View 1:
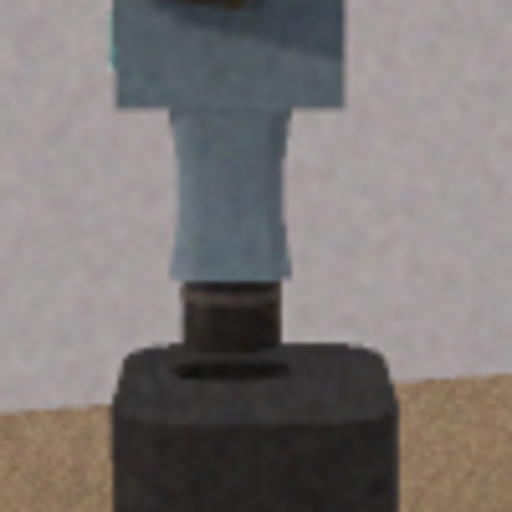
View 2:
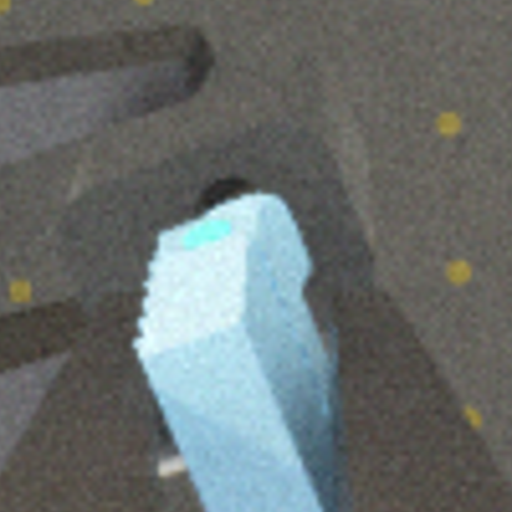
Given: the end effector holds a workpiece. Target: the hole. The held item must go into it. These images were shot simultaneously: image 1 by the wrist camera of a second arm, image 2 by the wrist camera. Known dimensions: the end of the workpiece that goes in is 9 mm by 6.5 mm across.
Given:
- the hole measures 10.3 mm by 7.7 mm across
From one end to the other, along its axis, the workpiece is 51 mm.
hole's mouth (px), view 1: (231, 370)
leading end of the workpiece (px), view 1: (230, 346)
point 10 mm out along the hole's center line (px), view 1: (230, 260)
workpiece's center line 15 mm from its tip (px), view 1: (230, 181)
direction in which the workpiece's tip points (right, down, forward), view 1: [0.00, 1.00, 0.10]
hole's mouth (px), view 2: (238, 227)
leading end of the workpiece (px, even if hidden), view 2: (256, 225)
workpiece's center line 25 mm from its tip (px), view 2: (249, 322)
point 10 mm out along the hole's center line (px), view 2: (234, 262)
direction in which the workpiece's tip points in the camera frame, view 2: [0.03, -0.16, 0.99]
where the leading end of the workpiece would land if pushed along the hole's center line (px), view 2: (256, 220)
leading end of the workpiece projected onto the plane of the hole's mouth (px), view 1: (230, 365)
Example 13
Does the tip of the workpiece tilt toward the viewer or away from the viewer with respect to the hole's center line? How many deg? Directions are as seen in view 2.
0°
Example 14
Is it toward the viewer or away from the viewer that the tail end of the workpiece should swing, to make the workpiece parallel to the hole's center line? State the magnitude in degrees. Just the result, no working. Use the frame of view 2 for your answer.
0°
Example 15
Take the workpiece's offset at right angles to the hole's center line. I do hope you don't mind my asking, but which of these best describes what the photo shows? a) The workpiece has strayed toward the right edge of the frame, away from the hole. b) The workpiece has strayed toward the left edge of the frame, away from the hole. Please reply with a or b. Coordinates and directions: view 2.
a
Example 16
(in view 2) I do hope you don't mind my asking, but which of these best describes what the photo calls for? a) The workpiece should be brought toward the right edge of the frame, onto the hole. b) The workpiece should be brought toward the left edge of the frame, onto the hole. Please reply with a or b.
b
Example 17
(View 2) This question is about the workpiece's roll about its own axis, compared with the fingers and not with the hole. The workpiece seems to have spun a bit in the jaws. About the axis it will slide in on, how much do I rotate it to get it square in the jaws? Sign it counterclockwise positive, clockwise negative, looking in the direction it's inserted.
-21°
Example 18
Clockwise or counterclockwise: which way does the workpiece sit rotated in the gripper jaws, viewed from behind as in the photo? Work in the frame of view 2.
Counterclockwise
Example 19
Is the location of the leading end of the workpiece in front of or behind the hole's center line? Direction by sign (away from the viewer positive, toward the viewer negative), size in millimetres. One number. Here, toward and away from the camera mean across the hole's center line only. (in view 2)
-1.0
